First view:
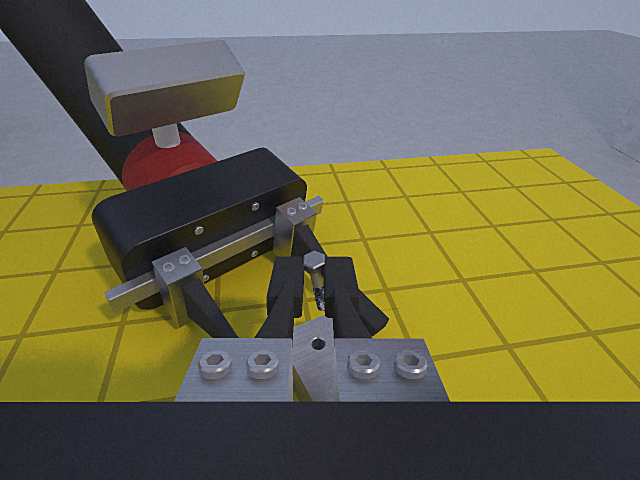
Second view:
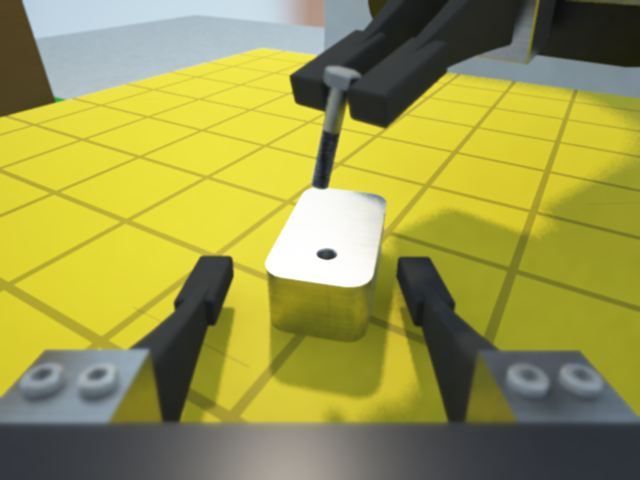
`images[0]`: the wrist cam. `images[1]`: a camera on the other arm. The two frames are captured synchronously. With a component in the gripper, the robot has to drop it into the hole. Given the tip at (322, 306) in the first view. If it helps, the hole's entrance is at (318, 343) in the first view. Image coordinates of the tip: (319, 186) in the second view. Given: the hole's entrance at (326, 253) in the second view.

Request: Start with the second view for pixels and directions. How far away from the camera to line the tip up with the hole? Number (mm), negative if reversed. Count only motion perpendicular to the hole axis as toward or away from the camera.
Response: 0.3

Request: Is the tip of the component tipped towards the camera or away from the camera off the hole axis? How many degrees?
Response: Towards, 1.2°

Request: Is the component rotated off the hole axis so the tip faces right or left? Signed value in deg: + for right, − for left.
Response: -10.6

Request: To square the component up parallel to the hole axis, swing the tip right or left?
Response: Right
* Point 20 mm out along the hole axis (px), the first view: (318, 313)
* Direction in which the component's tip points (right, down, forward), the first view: [0.11, 0.69, 0.71]
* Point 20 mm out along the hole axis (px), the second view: (328, 194)
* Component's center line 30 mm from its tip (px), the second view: (344, 72)
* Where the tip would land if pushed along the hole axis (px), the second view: (319, 254)
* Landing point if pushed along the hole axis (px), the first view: (321, 340)

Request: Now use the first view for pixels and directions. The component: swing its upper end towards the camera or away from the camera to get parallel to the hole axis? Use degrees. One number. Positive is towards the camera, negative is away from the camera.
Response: -7.9

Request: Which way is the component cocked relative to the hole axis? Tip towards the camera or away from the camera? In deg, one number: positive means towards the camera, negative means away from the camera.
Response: -7.9
